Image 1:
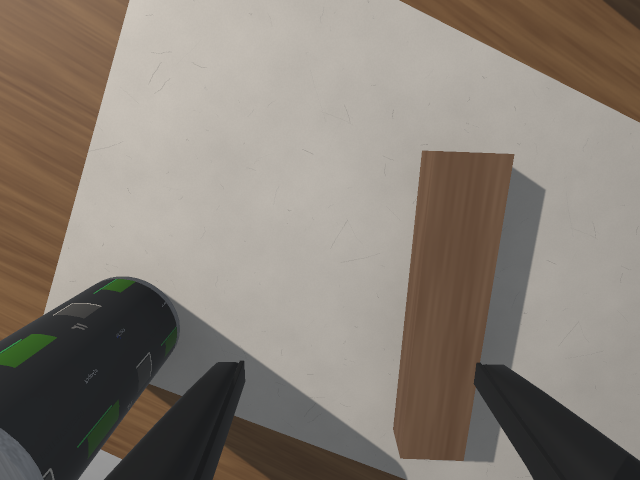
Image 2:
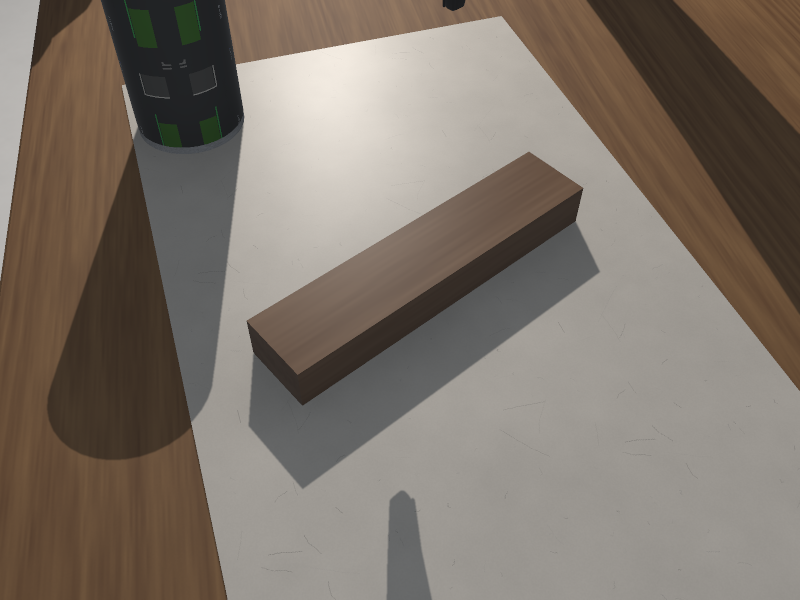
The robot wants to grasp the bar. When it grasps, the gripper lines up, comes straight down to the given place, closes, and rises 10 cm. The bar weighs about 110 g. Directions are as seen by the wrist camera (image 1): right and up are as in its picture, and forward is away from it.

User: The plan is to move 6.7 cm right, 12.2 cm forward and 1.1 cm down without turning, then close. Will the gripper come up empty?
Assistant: No

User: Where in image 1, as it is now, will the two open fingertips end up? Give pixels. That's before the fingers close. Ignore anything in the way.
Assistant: (397, 315) and (498, 316)

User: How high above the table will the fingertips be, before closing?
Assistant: 1.3 cm

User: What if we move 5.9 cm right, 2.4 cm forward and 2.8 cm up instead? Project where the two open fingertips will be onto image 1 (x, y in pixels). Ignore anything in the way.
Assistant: (437, 259) and (622, 260)

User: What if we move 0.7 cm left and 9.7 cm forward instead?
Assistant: (269, 305) and (383, 306)
